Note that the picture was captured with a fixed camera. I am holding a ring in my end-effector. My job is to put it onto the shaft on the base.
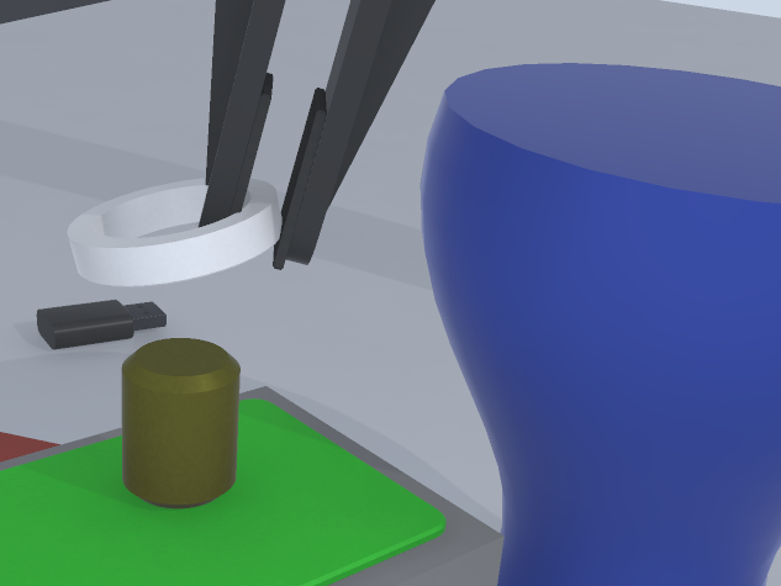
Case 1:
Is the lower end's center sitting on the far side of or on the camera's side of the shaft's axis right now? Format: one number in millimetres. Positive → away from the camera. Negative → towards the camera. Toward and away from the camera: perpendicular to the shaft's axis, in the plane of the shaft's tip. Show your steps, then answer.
Lower end at [182, 247], shaft at [181, 356]
Gap along the axis ≈ 21.1 mm
Pushed straight on, it lands at [180, 373]
Its miss has a component of 17.2 px towards the camera
Scale that way ≈ 2.68 px/mm
Offset = 17.2 / 2.68 = 6.4 mm
So: -6.4

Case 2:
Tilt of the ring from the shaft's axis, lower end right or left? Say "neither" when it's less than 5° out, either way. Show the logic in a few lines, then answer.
Lower end at [182, 247]
10 mm back along its center line: [167, 184]
If it were straight, that would be at [183, 183]
The difference has a component of 16.3 px left
At about 6.99 px/mm, that's 16.3 / 6.99 = 2.3 mm
Its rear end leans asin(2.3 / 10) = 13° that way, so its lower end points right
So: right

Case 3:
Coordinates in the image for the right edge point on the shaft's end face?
[228, 357]

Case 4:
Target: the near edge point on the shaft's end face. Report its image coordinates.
[181, 376]

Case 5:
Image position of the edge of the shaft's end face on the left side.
[134, 355]

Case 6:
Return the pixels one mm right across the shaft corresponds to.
6.3

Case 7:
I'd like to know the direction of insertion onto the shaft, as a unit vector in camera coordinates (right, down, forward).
[-0.11, 0.91, 0.39]

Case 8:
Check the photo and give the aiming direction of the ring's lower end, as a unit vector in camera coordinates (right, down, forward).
[0.13, 0.90, 0.41]
